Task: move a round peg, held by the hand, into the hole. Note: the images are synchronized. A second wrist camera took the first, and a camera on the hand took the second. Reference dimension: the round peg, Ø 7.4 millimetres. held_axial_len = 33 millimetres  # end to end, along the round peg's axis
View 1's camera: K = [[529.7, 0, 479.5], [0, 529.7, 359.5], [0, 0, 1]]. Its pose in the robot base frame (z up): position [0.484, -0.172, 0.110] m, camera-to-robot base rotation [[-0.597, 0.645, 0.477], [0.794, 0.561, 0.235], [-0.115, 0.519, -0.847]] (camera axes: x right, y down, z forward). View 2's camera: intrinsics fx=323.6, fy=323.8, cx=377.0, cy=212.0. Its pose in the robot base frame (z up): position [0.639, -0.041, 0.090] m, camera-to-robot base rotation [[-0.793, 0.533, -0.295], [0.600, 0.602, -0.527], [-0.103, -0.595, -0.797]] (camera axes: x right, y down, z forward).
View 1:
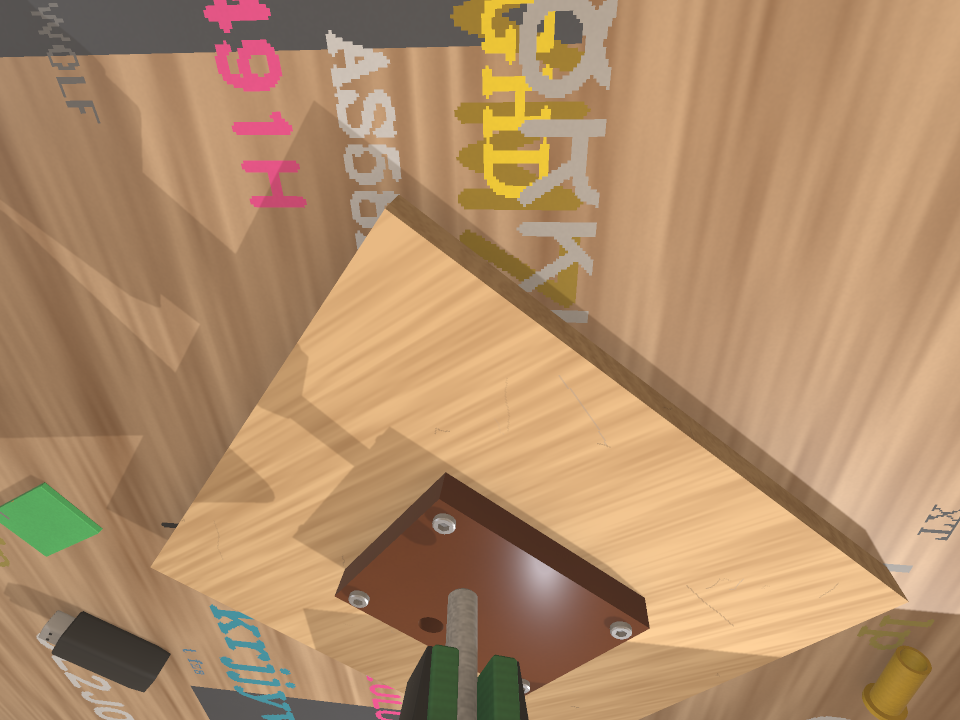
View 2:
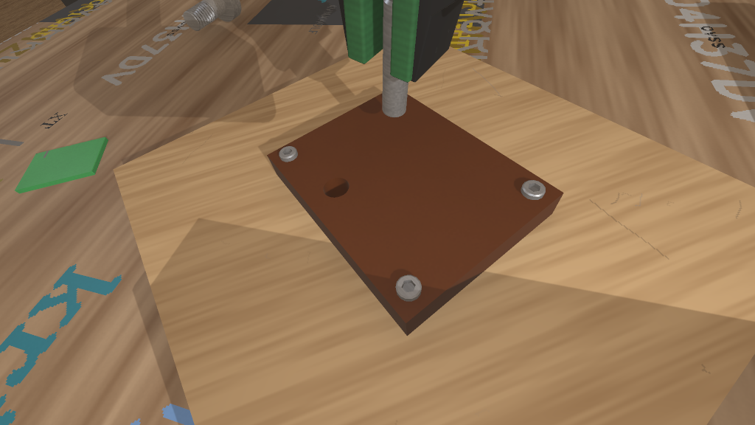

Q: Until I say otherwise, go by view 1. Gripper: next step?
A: Tilt the round peg's tail end 7° left, pivoting on its tip. Move the round peg 7.1 mm left and 28.6 mm away from the camera. Then push it straight in.

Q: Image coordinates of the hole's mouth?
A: (430,625)

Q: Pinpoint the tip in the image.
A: (462,595)

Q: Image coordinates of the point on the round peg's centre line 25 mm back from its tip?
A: (459,704)

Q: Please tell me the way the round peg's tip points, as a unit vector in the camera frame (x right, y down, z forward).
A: [0.00, -0.56, 0.83]

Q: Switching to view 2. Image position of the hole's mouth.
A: (336,187)

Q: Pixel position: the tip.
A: (394,110)

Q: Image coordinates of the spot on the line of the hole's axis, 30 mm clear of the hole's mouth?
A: (308,97)

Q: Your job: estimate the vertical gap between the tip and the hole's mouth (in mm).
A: 7.8 mm

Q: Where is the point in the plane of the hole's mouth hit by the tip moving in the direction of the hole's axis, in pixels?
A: (395,130)

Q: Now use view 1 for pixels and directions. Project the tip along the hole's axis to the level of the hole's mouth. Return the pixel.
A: (467,568)
